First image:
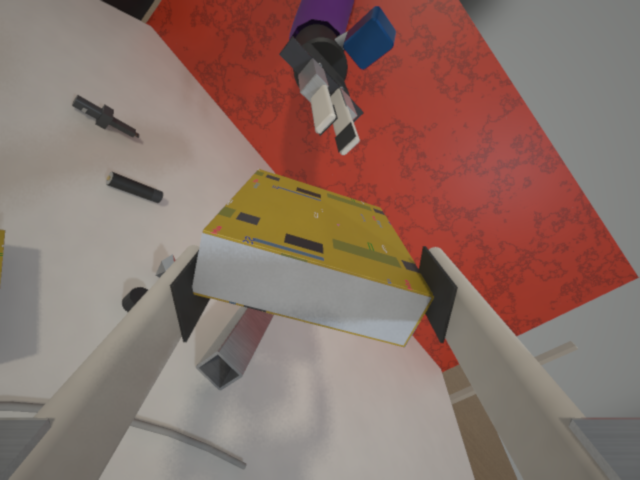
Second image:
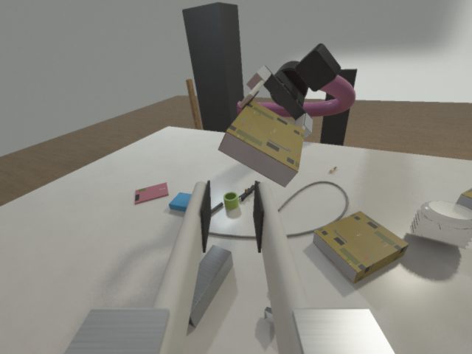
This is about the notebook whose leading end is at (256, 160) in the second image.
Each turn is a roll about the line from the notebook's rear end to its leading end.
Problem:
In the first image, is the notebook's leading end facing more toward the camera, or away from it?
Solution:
away
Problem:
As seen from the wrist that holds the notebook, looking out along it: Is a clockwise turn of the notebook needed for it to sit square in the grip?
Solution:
no
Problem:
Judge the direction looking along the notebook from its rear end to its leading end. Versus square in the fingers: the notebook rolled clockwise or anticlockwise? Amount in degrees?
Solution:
17 degrees clockwise
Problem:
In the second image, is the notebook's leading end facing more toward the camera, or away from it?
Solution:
toward
